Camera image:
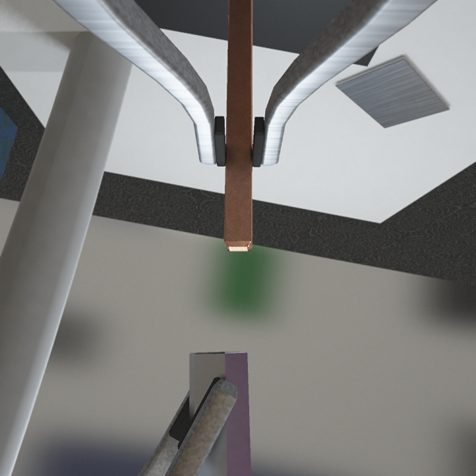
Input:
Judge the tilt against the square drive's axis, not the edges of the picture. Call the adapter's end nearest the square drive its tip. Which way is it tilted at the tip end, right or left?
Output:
left
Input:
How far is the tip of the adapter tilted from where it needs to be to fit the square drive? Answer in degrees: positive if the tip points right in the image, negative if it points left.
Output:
-2°
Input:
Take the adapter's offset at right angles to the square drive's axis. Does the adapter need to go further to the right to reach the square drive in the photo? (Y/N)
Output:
Y
